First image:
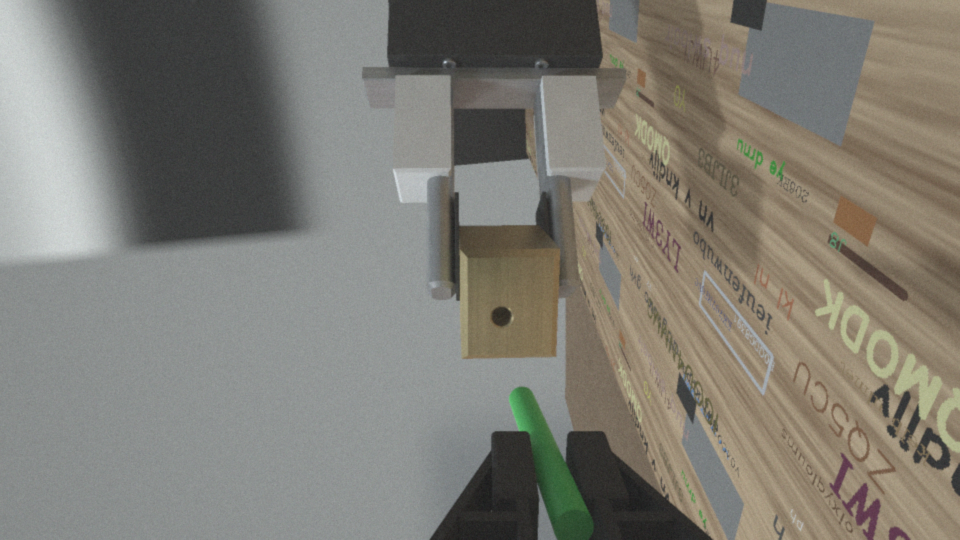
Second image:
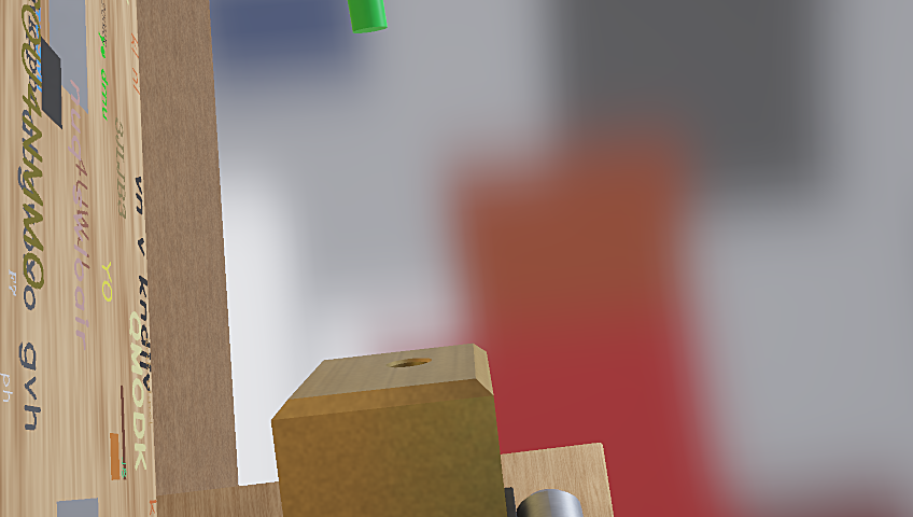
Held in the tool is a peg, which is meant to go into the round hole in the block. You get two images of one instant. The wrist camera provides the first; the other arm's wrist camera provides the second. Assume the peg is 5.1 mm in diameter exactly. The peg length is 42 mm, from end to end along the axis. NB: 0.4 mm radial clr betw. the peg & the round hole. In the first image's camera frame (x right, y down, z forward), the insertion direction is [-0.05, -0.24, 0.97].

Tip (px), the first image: (521, 398)
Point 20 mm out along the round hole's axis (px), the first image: (508, 343)
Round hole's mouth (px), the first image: (501, 317)
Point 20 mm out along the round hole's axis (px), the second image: (392, 228)
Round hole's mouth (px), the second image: (408, 362)
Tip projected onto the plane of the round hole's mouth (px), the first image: (501, 318)
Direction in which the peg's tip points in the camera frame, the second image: [0.15, 0.98, 0.14]

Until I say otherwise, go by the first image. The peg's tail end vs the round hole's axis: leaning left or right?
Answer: Right

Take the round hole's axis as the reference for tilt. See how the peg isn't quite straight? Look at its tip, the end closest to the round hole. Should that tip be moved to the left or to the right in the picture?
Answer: Right
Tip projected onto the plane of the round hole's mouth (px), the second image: (409, 362)
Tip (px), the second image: (370, 29)

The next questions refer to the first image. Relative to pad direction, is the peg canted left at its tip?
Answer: Yes

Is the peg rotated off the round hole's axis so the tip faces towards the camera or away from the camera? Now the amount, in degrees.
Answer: Away, 4.1°

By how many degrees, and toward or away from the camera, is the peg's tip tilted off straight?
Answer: 4.1 degrees, away from the camera.
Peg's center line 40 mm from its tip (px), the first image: (570, 520)

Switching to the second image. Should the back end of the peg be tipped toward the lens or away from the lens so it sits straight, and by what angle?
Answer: Away from the lens, 4.5°

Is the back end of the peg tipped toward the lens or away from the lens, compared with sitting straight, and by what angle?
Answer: Toward the lens, 4.5°
